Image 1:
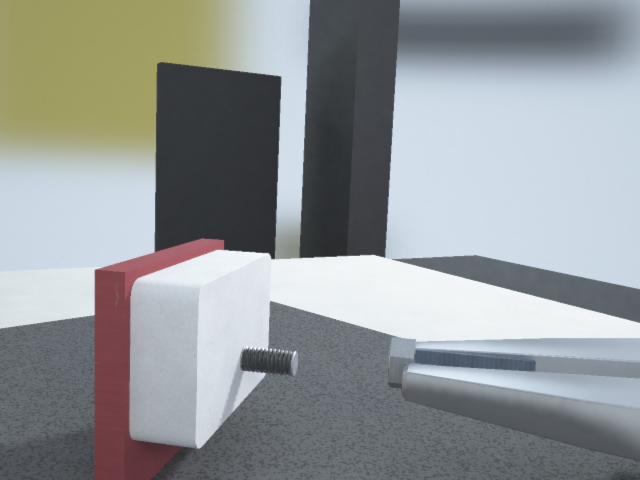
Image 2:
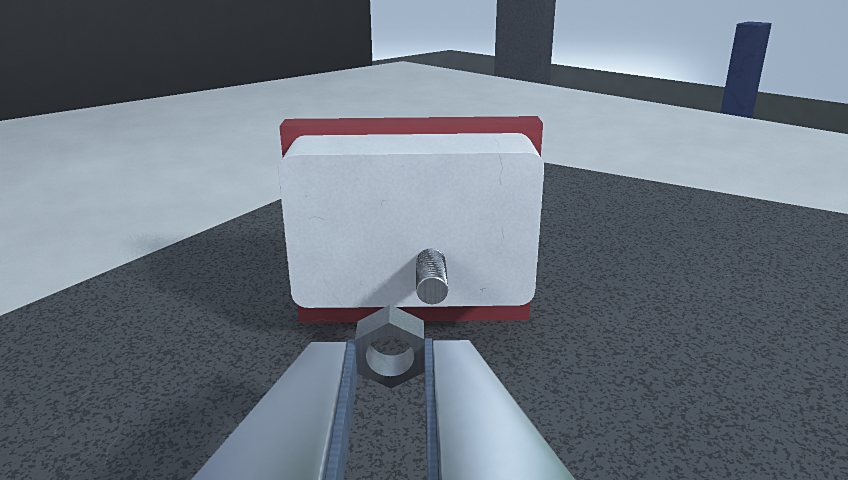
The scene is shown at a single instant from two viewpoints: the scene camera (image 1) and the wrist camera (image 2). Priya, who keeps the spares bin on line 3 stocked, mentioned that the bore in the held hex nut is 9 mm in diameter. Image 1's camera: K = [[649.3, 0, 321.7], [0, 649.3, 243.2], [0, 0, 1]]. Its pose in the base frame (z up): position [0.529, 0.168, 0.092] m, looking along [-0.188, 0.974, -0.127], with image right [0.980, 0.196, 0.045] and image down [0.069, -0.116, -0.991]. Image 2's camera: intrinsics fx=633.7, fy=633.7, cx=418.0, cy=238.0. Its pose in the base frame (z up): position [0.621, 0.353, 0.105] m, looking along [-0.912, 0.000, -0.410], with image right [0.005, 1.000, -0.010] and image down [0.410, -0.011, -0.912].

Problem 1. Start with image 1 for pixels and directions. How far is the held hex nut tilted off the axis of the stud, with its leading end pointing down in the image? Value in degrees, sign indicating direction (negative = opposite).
0
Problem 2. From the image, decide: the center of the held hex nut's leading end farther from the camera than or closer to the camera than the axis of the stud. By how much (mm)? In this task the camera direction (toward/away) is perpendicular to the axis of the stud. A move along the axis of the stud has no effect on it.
10 mm closer
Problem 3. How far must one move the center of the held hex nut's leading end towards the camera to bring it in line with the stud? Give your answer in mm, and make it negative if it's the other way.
-10
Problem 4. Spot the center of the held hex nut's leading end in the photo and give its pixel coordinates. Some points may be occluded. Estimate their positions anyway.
(390, 362)
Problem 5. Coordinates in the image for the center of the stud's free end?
(295, 363)
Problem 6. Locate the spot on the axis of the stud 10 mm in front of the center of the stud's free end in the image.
(327, 367)
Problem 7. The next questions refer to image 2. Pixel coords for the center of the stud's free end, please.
(432, 291)
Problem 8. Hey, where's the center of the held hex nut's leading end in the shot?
(391, 336)
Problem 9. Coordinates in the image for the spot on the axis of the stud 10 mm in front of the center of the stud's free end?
(433, 312)
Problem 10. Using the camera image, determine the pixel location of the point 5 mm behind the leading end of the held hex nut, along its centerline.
(390, 350)
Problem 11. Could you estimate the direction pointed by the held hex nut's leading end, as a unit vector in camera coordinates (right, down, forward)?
[-0.01, -0.41, 0.91]
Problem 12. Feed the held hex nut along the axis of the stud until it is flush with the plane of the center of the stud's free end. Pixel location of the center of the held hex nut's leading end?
(395, 268)
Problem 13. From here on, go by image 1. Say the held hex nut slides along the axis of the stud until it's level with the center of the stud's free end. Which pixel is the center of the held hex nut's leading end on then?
(289, 351)
